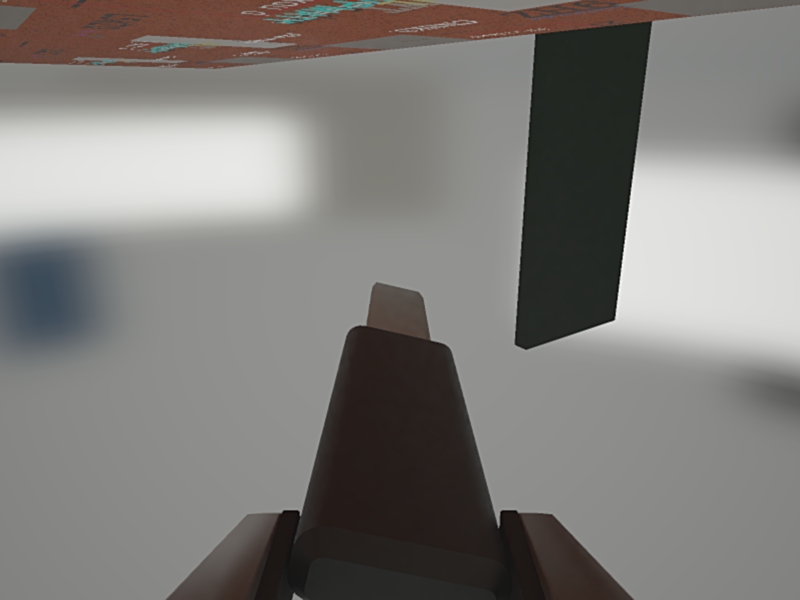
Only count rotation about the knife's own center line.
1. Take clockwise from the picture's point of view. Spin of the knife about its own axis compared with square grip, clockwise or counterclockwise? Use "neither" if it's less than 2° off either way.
clockwise
